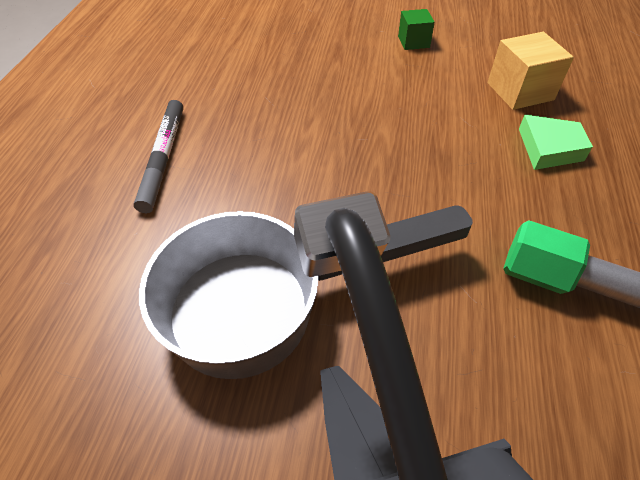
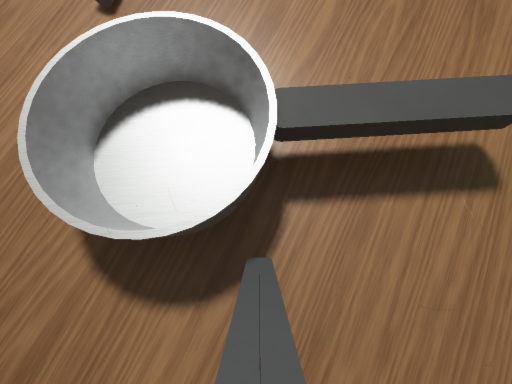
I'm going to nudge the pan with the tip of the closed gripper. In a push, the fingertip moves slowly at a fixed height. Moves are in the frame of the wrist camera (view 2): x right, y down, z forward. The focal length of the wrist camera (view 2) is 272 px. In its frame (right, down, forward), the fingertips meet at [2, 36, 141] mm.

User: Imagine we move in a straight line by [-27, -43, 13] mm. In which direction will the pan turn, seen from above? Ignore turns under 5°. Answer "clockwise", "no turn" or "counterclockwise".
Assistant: no turn
